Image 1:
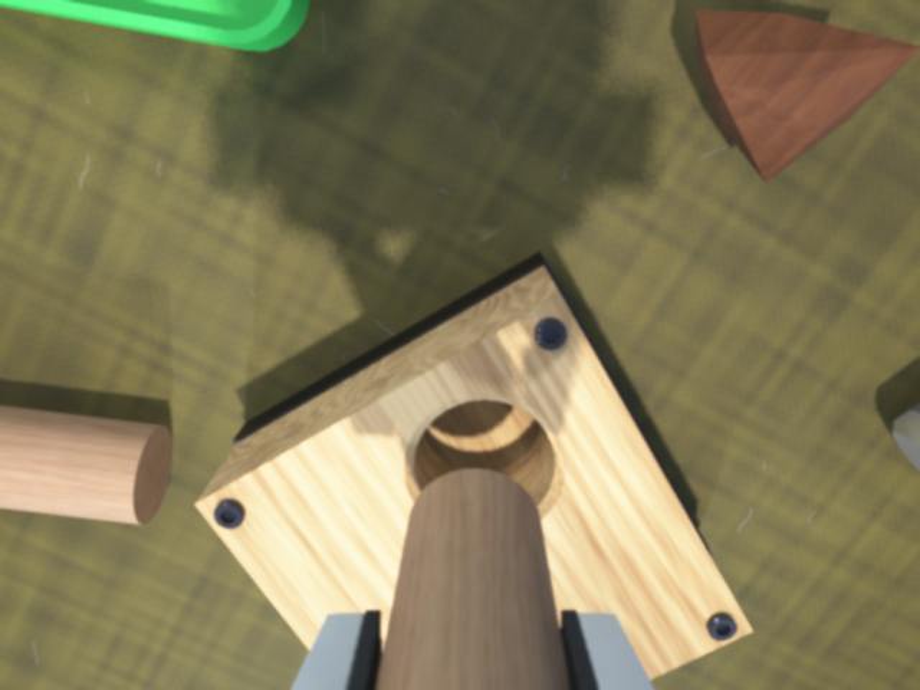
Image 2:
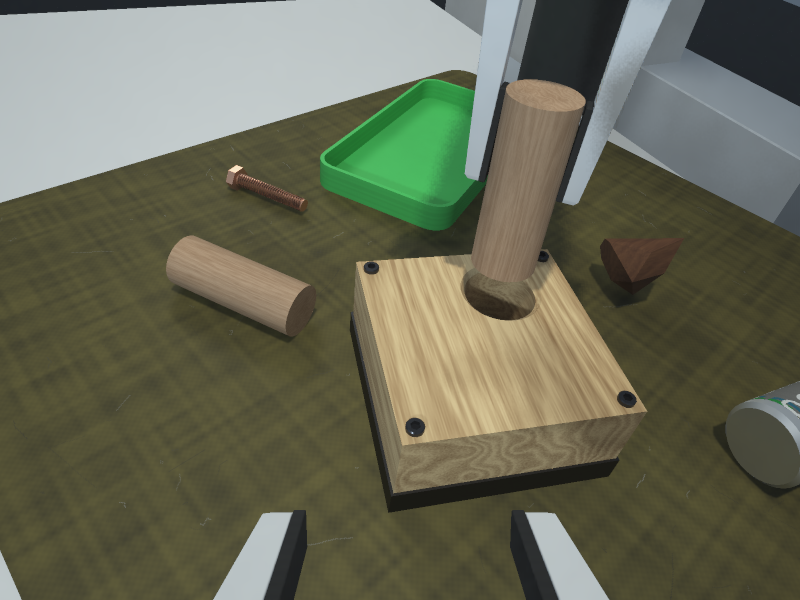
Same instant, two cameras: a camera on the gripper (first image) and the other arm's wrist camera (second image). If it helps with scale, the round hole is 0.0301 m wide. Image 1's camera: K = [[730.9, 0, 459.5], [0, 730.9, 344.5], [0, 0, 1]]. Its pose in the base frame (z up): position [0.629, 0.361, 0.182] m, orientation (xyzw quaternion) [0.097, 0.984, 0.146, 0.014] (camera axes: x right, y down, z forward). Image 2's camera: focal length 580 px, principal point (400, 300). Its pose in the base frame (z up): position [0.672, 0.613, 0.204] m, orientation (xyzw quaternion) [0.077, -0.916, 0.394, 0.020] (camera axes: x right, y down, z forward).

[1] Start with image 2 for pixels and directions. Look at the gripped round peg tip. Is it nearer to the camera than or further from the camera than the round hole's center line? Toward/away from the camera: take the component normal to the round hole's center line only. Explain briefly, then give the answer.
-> Image 2: tip at (502, 261), round hole at (500, 291)
Image 1: tip at (474, 530), round hole at (484, 470)
Let g be the gap along the axis, d the offset away from image 2's camera, and s the offset to the right in image 2
s ≈ -2.5 mm
In image 2 it looks 11.3 mm out along the axis: 0.76 g + 0.65 d = 11.3
In image 1 it looks 11.0 mm out along the axis: 0.45 g - 0.89 d + 0.05 s = 11.0
Solving: g = 17.8 mm, d = -3.5 mm
Answer: nearer

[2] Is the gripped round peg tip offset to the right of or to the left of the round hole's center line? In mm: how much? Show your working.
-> Tip at (502, 261), round hole at (500, 291)
Gap along the axis ≈ 17.9 mm
Pushed straight in, it lands at (493, 294)
Its miss has a component of 6.1 px to the left
Scale that way ≈ 2.44 px/mm
Offset = 6.1 / 2.44 = 2.5 mm
Answer: 2.5 mm left

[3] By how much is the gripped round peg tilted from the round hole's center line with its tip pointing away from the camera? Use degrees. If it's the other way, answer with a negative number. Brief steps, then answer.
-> If it were straight, the gripped round peg would be seen about 52° from end-on
It's seen about 54° from end-on
Its tail end leans 54 - 52 = 2° further from the camera, so its tip points nearer to the camera
Answer: -2

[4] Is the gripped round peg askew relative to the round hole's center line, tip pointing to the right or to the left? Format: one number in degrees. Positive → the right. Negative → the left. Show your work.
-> Tip at (502, 261)
50 mm back along its center line: (533, 143)
If it were straight, that would be at (535, 147)
The difference has a component of 3.6 px to the left
At about 3.02 px/mm, that's 3.6 / 3.02 = 1.2 mm
Its tail end leans asin(1.2 / 50) = 1° that way, so its tip points to the right
Answer: 1

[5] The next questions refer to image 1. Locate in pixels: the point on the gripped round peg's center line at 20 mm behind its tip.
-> (474, 592)

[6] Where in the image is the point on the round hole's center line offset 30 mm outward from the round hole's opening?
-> (490, 550)

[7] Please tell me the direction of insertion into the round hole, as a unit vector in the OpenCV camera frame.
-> [0.00, -0.29, 0.96]

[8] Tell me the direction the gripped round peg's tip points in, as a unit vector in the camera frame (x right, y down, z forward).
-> [0.02, -0.25, 0.97]

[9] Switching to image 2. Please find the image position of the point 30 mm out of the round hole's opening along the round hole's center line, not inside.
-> (517, 233)

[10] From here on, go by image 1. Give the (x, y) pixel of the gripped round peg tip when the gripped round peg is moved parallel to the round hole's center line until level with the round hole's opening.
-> (473, 485)

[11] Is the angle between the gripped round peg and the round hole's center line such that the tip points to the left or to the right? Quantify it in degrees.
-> 1 deg right

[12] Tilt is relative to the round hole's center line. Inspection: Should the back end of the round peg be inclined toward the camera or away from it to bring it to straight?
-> The back end should be inclined 2° away from the camera.

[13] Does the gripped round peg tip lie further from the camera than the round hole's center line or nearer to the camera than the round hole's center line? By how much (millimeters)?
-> 3.3 mm further
